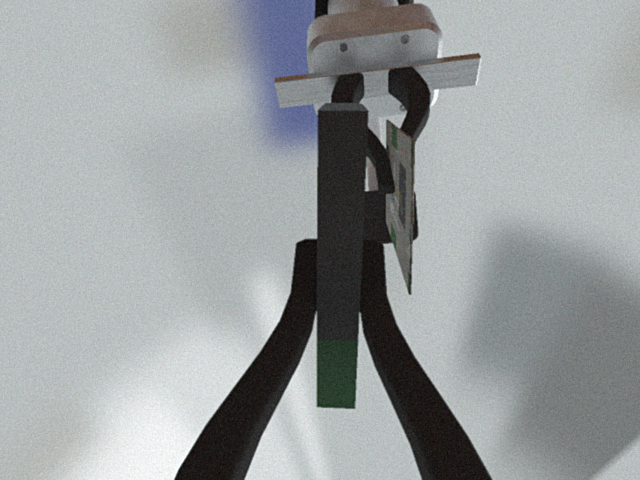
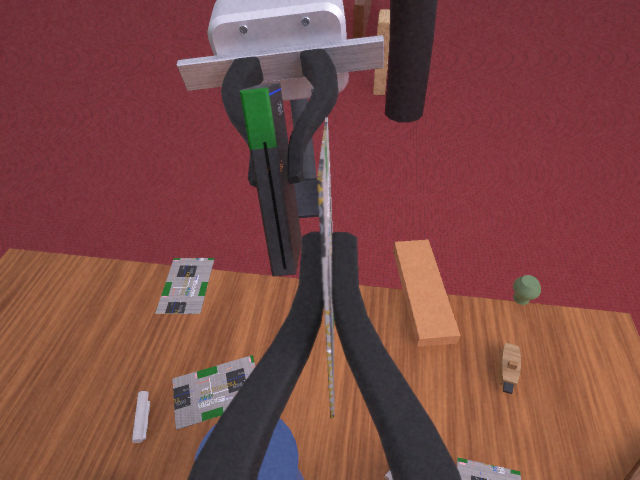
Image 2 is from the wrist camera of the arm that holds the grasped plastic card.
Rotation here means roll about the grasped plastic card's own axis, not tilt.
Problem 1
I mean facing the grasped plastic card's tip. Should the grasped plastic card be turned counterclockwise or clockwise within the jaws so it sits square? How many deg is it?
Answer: Counterclockwise, 3 deg

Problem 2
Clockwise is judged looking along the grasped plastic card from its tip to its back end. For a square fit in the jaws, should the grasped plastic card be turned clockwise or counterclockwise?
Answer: Counterclockwise

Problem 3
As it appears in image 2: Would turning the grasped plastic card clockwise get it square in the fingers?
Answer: Yes

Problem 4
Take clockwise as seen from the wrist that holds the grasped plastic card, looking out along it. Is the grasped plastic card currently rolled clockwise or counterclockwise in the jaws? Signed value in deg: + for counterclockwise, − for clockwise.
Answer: 3

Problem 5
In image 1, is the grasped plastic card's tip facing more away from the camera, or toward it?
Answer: Toward
